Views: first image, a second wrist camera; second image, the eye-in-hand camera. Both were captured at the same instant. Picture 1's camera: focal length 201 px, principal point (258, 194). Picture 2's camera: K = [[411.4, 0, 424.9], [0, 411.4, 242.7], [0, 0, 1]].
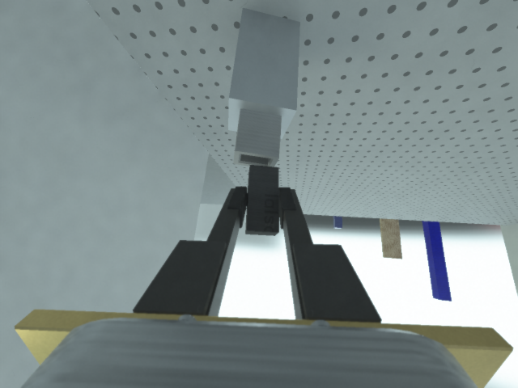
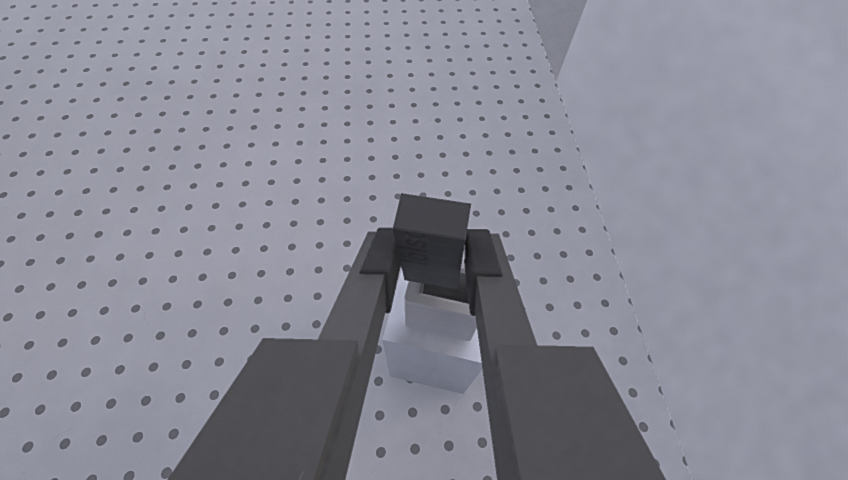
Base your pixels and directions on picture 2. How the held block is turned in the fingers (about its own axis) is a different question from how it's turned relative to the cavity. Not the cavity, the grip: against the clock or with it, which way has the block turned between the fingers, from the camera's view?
with
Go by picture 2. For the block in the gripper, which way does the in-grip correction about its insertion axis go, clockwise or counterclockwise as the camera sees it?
counterclockwise
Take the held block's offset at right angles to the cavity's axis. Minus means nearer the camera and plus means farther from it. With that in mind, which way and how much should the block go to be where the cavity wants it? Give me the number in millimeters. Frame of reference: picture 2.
-1.9 mm
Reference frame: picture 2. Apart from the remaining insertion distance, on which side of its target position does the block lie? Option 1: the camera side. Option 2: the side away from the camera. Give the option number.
2
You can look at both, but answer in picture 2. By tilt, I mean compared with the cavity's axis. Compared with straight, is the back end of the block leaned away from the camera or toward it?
Toward the camera
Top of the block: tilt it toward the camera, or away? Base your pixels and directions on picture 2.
Away
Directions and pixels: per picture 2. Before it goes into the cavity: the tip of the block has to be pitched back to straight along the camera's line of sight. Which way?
Toward the lens
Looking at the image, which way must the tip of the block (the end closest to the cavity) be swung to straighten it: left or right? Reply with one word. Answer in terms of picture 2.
left
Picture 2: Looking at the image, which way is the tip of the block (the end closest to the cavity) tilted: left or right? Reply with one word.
right
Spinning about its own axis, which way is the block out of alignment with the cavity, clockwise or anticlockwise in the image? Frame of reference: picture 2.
It's out anticlockwise.
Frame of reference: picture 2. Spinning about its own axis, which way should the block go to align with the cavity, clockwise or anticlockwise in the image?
It should go clockwise.
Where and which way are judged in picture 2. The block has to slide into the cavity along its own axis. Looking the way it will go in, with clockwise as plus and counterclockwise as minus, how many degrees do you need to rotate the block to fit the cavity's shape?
+2°
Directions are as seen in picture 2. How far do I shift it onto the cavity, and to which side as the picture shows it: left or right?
7.6 mm to the right
